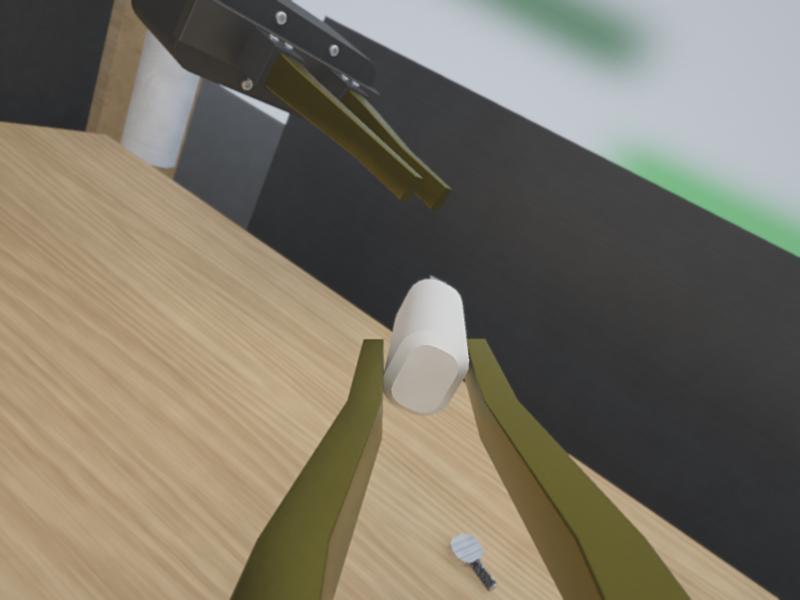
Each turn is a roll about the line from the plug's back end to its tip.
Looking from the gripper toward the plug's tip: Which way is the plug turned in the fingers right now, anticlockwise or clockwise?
clockwise
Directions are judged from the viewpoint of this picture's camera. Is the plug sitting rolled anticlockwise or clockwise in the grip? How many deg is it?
clockwise, 25°
